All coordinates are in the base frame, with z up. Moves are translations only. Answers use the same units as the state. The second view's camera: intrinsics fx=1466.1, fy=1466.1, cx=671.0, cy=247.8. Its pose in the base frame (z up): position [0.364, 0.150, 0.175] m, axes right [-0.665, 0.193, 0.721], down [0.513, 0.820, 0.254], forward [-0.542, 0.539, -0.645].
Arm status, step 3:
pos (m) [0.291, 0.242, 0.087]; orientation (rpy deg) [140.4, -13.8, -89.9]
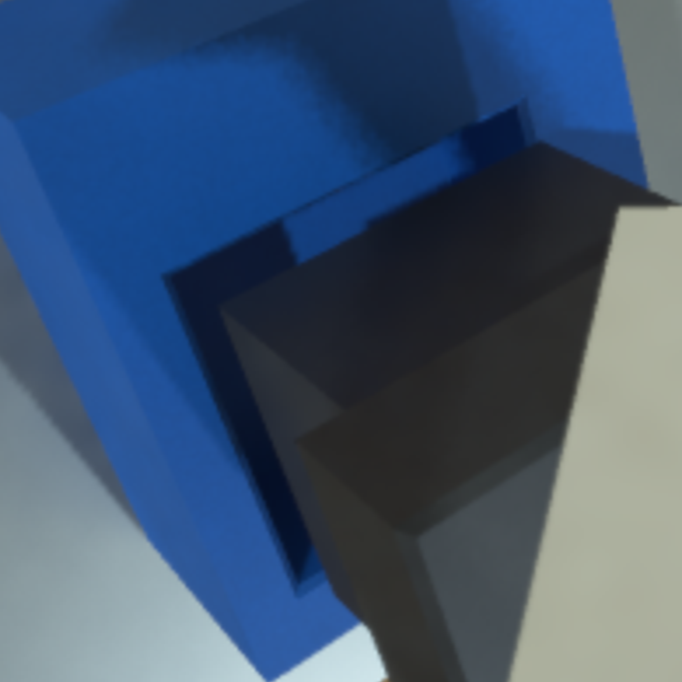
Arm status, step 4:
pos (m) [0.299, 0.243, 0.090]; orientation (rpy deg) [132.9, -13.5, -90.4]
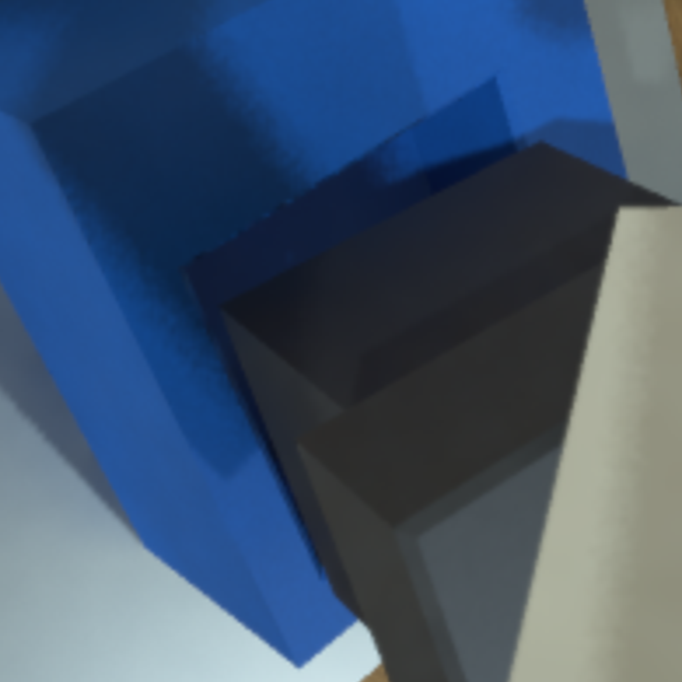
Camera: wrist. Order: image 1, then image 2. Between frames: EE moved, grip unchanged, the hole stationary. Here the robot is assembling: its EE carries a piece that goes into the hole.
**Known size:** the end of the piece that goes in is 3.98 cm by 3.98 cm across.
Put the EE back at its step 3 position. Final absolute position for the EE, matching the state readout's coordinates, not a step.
[0.291, 0.242, 0.087]

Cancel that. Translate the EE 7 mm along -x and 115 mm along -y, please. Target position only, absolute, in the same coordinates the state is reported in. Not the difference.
[0.292, 0.128, 0.090]
